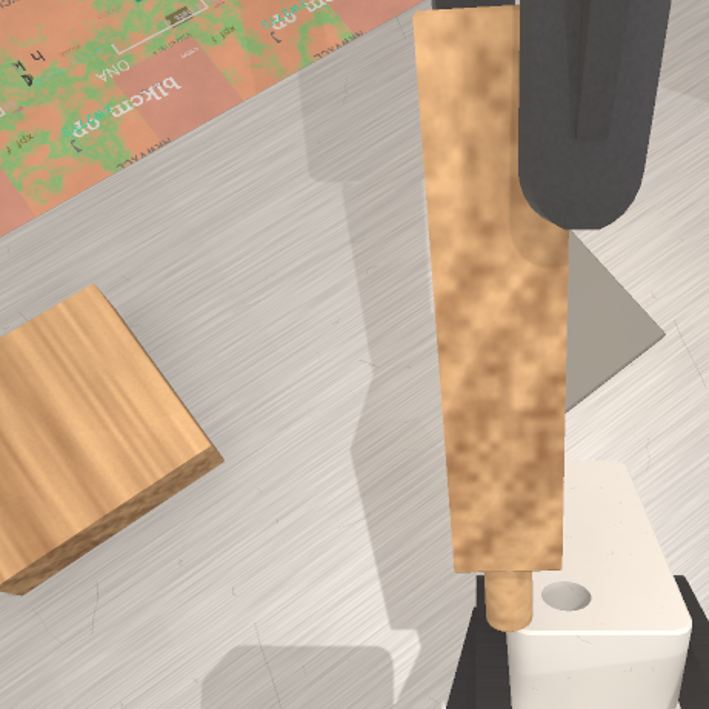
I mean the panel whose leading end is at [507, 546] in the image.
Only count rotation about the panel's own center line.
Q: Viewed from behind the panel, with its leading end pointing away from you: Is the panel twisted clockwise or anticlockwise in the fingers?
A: Clockwise
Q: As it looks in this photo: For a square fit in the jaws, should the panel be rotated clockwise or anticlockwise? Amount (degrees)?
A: Anticlockwise, 11 degrees
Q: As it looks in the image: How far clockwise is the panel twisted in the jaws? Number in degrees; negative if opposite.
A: 11
